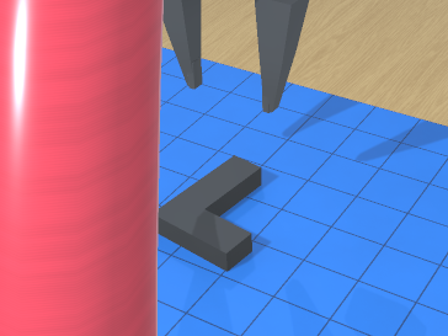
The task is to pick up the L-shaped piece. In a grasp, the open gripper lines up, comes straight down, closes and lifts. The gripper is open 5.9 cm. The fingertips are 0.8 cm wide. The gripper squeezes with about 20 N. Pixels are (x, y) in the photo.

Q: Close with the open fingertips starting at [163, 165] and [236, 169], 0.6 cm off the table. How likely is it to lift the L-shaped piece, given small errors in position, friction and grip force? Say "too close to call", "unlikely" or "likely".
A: unlikely
